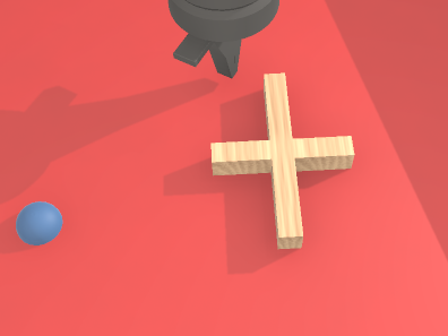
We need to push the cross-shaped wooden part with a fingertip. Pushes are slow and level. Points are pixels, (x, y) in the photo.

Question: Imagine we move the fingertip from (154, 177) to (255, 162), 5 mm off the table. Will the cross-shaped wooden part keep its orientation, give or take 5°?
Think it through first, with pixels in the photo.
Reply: In the photo, it goes mostly right.
The center of mass is at (281, 155).
The push's line passes through the center of mass.
Pushing right, through the center of mass, slides it with almost no turn.
Answer: Yes.
